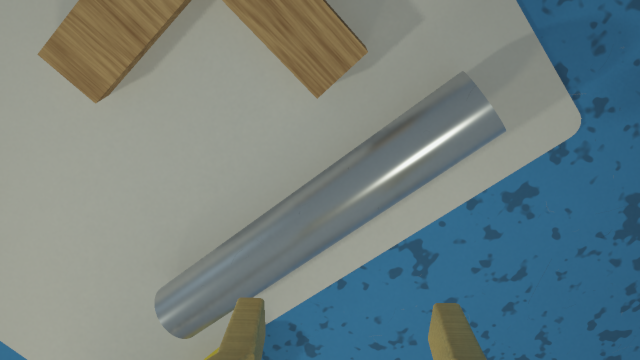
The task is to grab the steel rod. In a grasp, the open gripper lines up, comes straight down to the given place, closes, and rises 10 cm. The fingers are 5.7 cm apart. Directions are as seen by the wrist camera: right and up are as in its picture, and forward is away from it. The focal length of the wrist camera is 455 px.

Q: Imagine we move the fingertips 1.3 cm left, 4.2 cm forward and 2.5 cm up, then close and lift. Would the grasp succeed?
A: No.
